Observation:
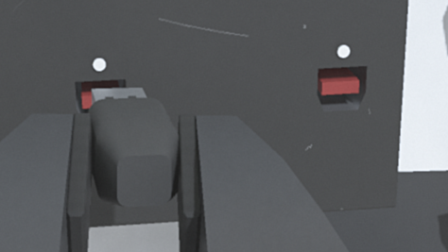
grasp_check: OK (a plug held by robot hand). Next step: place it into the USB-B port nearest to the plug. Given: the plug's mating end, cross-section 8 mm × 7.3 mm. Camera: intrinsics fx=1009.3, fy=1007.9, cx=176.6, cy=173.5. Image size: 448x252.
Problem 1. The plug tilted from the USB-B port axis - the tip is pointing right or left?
Left

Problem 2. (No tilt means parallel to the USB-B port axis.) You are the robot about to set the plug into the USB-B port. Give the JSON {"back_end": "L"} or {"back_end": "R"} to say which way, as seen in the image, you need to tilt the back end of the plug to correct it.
{"back_end": "L"}

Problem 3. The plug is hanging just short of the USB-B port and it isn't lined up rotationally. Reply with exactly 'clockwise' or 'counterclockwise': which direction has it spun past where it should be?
clockwise

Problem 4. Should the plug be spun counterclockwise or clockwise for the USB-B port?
Counterclockwise

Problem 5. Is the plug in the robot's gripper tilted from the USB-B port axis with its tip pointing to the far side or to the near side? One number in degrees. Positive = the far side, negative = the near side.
+1

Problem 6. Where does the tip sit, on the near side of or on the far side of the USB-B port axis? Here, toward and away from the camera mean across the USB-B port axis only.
Near side

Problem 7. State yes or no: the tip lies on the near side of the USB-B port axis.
Yes
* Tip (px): (116, 109)
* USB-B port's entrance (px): (101, 102)
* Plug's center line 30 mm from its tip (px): (142, 176)
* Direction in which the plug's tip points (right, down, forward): [-0.17, -0.35, 0.92]
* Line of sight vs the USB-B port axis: 18°
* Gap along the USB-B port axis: 7 mm
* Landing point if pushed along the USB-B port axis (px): (114, 95)
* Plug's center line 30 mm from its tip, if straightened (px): (126, 182)
